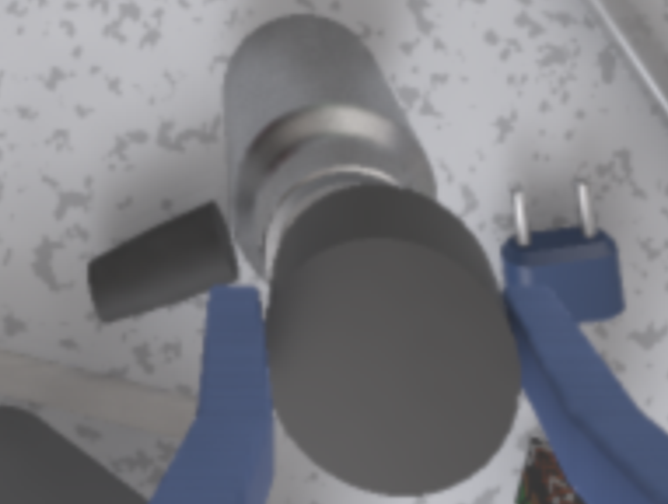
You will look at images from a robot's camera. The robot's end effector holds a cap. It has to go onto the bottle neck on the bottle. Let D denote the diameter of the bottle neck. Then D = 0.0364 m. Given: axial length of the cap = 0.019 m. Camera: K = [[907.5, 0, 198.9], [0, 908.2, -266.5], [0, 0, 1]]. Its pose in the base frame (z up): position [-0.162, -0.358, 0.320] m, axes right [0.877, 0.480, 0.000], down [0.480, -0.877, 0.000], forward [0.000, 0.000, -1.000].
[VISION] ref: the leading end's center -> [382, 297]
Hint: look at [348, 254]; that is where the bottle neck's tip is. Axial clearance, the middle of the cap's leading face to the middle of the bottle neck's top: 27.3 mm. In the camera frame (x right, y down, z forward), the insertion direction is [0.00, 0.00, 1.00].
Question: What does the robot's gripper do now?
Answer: Tilt the cap's rear end 8° to the right and 3° away from the viewer, pivoting on its leading end. Shift the cap 4 mm to the left and 7 mm away from the viewer. Then slide it straight on.

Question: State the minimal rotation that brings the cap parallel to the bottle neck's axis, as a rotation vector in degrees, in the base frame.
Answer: [-3, 8, 0]

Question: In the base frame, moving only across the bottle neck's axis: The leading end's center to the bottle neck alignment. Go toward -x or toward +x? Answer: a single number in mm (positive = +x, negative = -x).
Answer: +2

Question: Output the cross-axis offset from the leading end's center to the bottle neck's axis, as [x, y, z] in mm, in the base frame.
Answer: [2.5, -7.9, 0.0]
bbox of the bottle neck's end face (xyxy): [265, 171, 431, 337]
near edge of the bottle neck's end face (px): [324, 174]
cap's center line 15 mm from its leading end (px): [387, 352]
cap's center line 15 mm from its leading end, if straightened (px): [401, 354]
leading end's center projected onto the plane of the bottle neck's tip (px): [356, 215]
